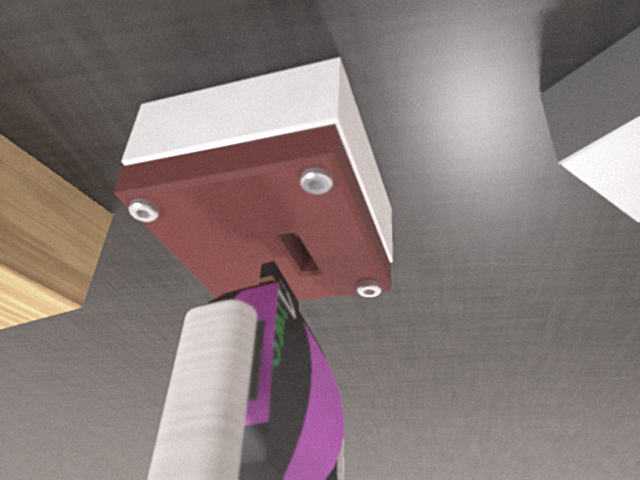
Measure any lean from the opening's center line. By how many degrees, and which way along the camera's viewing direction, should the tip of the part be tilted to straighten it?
12° toward the camera

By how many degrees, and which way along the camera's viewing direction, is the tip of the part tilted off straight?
12° away from the camera

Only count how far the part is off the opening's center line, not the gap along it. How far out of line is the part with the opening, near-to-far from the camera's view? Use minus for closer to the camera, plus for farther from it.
+2 mm

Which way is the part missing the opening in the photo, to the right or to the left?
It's missing it to the left.
